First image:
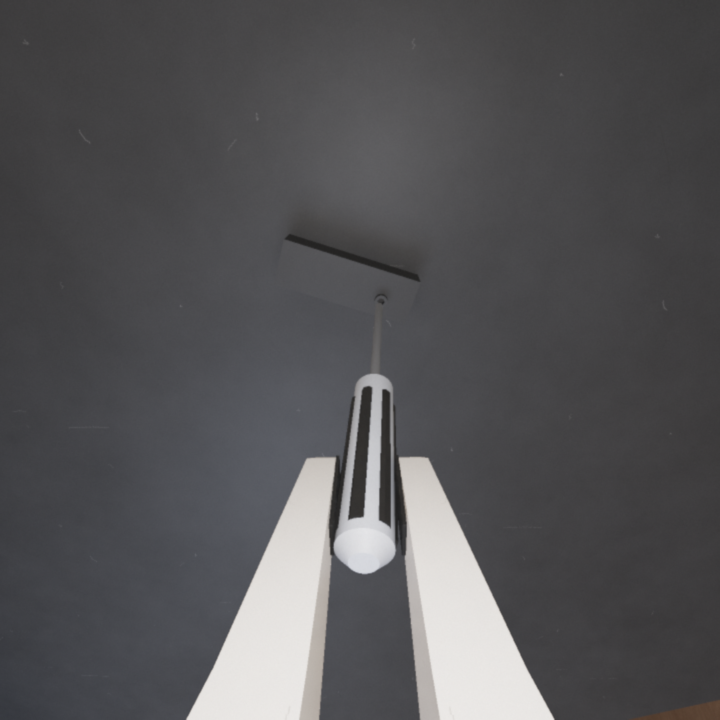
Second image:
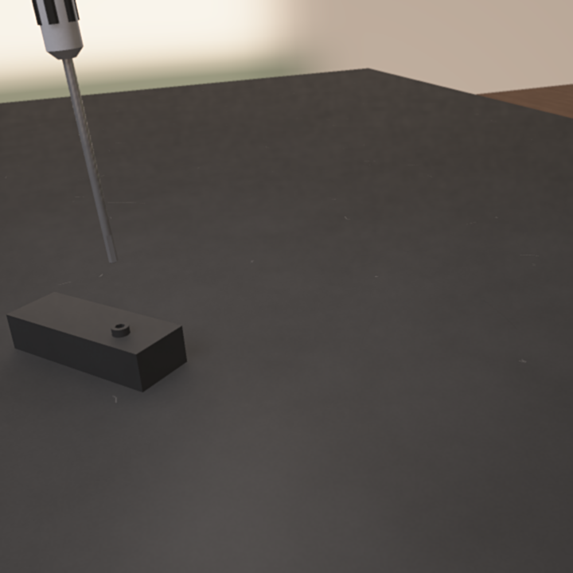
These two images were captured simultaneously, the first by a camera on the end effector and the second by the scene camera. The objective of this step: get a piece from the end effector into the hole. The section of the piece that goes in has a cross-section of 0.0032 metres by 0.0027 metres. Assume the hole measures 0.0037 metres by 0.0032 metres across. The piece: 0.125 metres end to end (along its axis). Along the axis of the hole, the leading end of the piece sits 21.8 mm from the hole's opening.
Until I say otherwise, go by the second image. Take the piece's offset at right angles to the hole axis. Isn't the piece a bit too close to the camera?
No
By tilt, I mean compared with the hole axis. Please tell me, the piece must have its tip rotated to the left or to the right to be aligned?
To the left.
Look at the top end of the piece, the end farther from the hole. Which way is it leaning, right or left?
Left
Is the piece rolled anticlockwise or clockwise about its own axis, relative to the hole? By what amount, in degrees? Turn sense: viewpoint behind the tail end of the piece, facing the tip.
Unclear from this view: somewhere between 12° clockwise and 26° anticlockwise. A closer look or another angle would help.
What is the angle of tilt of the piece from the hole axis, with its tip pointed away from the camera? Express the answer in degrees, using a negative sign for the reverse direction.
1
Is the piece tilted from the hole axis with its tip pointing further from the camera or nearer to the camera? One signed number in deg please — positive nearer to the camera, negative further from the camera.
-1
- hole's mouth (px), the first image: [381, 301]
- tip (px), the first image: [379, 305]
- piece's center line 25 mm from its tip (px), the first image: [377, 328]
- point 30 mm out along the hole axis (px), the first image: [382, 324]
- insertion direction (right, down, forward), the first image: [0.03, -0.44, 0.90]
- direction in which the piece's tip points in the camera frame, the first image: [0.06, -0.47, 0.88]
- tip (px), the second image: [113, 261]
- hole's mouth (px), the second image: [119, 326]
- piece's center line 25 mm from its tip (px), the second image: [97, 191]
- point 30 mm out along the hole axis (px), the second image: [105, 244]
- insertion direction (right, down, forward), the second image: [0.06, 0.91, 0.40]
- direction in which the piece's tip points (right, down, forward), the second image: [0.10, 0.90, 0.42]
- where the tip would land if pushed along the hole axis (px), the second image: [124, 318]
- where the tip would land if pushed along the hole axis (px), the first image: [378, 290]
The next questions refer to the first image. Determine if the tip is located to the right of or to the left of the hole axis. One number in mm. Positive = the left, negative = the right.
1.0
